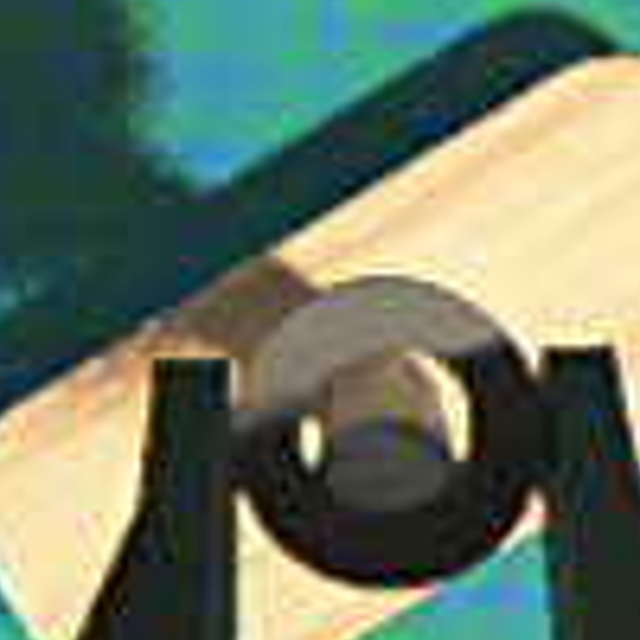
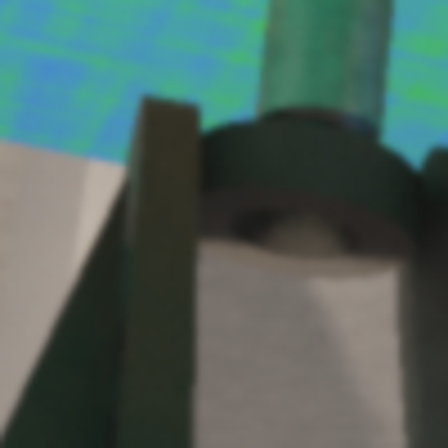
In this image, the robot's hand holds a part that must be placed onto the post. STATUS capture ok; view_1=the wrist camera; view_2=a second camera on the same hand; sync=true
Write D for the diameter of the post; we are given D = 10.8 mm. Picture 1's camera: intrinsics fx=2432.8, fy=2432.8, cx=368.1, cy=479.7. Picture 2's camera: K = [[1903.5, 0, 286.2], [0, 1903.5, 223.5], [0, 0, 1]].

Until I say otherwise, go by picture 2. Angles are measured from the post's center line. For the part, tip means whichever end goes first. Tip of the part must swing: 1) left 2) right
1

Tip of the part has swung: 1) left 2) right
2
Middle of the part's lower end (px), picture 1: (385, 426)
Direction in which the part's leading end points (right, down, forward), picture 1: [-0.04, -0.13, 0.99]
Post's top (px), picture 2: (317, 141)
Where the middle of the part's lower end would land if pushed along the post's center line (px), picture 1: (385, 425)
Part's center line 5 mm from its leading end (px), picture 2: (296, 222)
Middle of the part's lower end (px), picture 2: (304, 168)
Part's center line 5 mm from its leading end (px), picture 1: (388, 435)
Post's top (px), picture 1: (387, 497)

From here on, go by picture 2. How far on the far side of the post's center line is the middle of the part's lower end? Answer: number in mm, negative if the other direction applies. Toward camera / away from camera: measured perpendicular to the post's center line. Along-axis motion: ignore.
+4.8
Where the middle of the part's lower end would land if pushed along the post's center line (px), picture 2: (305, 162)
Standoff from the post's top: 0.6 mm

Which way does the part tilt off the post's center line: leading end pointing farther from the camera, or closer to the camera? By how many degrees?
Farther, 1°
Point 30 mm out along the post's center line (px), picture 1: (389, 570)

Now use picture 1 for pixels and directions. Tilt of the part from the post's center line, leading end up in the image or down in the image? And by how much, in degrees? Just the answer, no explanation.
0°
